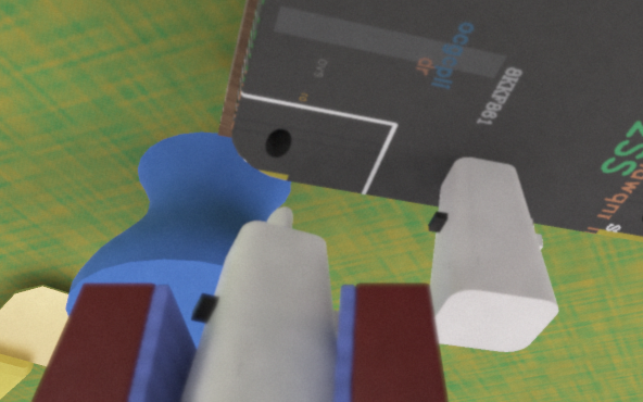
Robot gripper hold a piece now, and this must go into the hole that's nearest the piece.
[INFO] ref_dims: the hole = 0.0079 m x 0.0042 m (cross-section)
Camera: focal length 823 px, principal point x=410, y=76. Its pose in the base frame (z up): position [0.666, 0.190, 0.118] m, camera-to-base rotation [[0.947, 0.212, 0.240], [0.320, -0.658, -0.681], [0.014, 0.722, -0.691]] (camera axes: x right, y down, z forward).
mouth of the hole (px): x=278, y=143
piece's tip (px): x=279, y=221
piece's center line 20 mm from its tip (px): x=264, y=355
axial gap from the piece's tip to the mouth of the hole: 23.5 mm
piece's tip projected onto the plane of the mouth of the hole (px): x=293, y=94
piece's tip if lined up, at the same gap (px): x=262, y=268

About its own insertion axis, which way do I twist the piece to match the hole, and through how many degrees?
Counterclockwise, through 8 degrees.

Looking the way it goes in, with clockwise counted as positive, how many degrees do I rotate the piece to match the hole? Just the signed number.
-8

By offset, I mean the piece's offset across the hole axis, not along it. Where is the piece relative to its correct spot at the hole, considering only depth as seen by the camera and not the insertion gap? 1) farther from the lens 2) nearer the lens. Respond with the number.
2

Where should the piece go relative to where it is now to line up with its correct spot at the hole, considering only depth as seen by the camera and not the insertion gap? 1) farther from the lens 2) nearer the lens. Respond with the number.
1

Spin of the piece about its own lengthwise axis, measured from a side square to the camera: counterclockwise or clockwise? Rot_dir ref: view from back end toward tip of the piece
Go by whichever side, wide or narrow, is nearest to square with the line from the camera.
clockwise

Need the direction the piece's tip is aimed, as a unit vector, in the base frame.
[0.01, -0.09, -1.00]

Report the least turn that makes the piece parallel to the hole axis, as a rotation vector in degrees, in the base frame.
[5, 1, 0]

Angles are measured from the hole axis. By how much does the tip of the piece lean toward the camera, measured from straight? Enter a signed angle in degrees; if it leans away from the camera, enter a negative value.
-5°

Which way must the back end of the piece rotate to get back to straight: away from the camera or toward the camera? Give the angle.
Away from the camera, 5°

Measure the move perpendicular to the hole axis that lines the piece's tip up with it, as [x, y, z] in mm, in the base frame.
[0.3, -12.7, 0.0]

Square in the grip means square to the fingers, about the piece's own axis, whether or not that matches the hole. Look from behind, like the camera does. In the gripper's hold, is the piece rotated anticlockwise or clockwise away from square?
It's rotated clockwise by 25 degrees.
